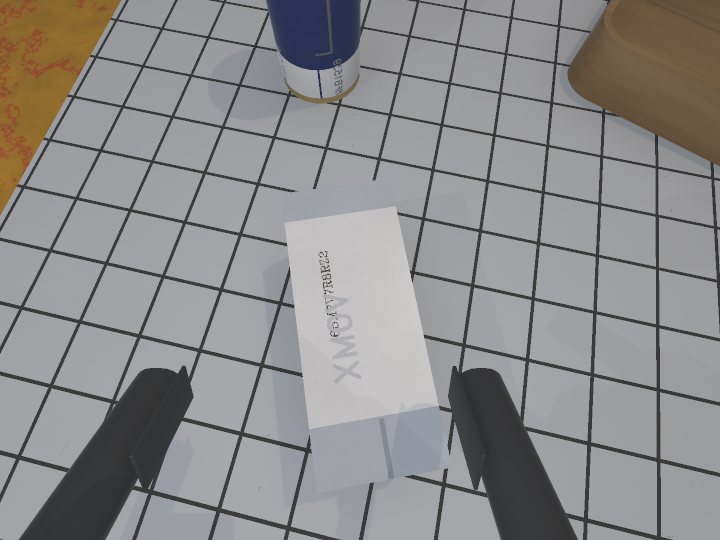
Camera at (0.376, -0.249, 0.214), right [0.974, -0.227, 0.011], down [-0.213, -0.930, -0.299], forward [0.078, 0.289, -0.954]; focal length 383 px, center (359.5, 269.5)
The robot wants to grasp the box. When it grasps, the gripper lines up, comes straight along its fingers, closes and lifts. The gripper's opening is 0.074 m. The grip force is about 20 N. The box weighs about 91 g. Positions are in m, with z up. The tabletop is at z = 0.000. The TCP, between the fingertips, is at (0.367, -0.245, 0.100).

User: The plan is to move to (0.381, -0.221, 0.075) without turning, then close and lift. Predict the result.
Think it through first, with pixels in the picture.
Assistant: Open fingertips: (250, 307) and (452, 307)
Their height above the table: 0.075 m
Way in: clear.
Between the pads: nothing. They close 0.005 m to the side of it.
Answer: The fingers miss it, and close on air.

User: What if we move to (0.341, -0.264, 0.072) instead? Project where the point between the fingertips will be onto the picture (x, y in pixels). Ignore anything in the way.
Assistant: (261, 460)

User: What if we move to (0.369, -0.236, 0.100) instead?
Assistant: (323, 348)

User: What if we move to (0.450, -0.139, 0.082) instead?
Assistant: (466, 84)

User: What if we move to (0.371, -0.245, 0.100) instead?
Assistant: (333, 378)
